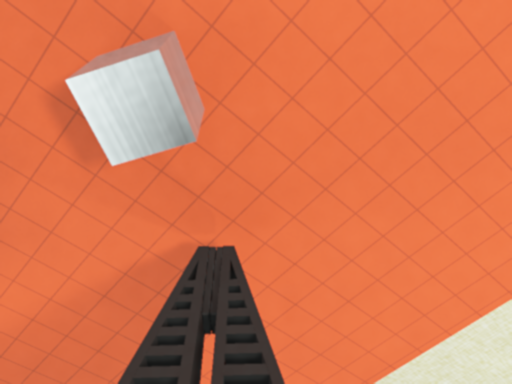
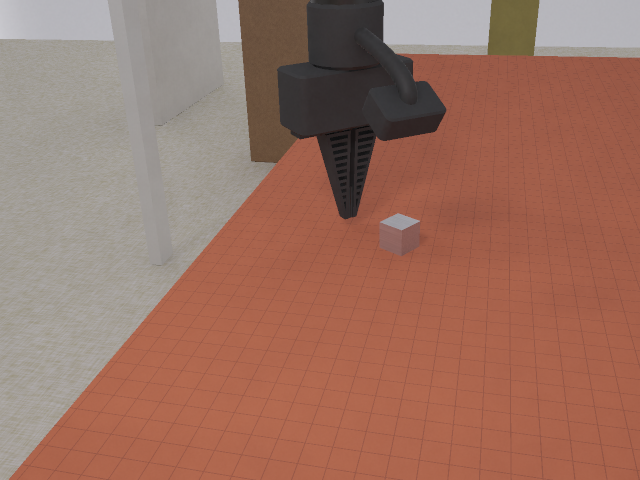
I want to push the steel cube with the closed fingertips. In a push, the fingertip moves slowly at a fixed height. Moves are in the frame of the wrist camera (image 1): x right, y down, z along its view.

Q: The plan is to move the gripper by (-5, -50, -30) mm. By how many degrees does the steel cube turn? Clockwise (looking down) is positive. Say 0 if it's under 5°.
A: -17

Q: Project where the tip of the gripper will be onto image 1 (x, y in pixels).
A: (189, 104)

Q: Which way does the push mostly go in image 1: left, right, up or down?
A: up

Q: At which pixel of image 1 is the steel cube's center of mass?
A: (144, 96)

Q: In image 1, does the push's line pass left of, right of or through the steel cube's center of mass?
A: Right of it

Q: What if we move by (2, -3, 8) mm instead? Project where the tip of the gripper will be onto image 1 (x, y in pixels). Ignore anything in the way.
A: (223, 245)

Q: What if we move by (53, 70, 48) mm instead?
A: (335, 383)

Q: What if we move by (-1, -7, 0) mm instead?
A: (213, 236)
